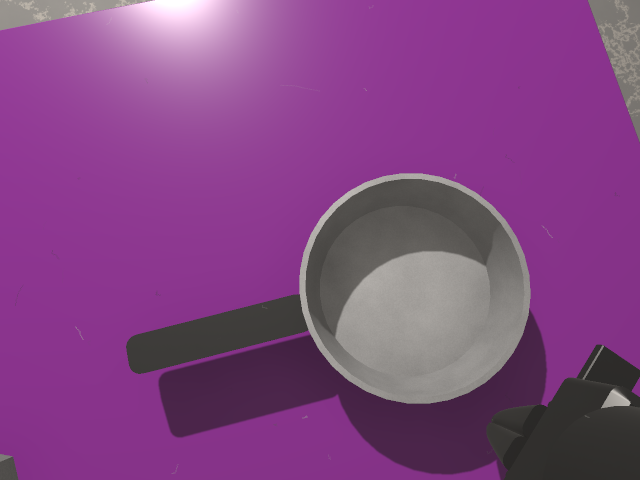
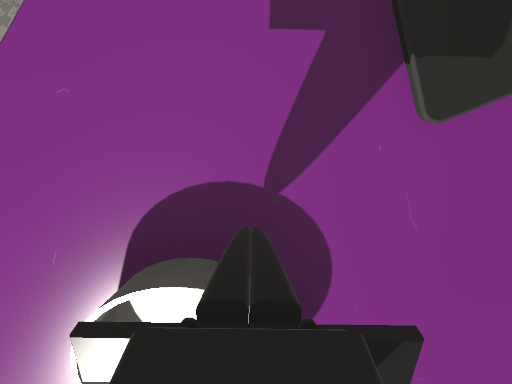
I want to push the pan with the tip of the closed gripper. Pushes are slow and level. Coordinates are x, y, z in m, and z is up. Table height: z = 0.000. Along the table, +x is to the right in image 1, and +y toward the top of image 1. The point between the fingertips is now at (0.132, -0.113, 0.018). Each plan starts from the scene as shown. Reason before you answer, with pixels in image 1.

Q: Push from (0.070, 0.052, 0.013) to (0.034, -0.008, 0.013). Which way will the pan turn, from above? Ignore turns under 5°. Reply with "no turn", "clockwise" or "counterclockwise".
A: Center of mass: (393, 290)
Path: (380, 157) to (326, 248)
Looking along the push, its line passes 0.049 m right of the center of mass.
Pushing on the right turns it counterclockwise.
Answer: counterclockwise

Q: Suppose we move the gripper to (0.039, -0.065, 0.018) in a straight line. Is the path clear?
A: Path of the gripper's tip: (496, 425) to (335, 340)
Height above the table: 0.018 m to 0.018 m
After 0.021 m, a finger hits the pan at (467, 392).
Answer: No

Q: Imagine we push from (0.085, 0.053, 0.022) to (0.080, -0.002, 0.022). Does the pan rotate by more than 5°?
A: Center of mass: (393, 290)
Path: (407, 150) to (401, 236)
Looking along the push, its line passes 0.001 m left of the center of mass.
That leaves almost no lever to turn it.
Answer: No

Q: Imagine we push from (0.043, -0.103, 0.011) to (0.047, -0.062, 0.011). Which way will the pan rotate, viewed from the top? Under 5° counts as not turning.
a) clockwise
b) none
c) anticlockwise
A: Center of mass: (393, 290)
Path: (341, 405) to (348, 336)
Looking along the push, its line passes 0.026 m left of the center of mass.
Pushing on the left turns it clockwise.
Answer: a

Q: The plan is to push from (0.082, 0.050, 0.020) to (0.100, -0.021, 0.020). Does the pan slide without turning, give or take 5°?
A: Center of mass: (393, 290)
Path: (401, 155) to (434, 267)
Looking along the push, its line passes 0.027 m left of the center of mass.
Pushing on the left turns it clockwise.
Answer: No

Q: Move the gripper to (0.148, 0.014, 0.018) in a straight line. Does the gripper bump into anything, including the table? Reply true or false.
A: Path of the gripper's tip: (496, 425) to (507, 212)
Height above the table: 0.018 m to 0.018 m
After 0.027 m, a finger hits the pan at (500, 367).
Answer: true
